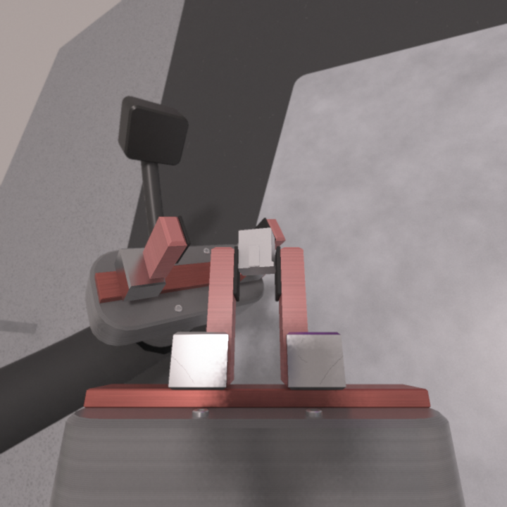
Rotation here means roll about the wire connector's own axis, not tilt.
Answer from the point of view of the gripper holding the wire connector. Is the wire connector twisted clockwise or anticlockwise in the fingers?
Anticlockwise
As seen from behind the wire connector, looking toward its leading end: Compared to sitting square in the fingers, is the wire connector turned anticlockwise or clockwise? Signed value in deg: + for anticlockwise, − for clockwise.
12
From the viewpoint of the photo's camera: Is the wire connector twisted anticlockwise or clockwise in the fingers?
Anticlockwise
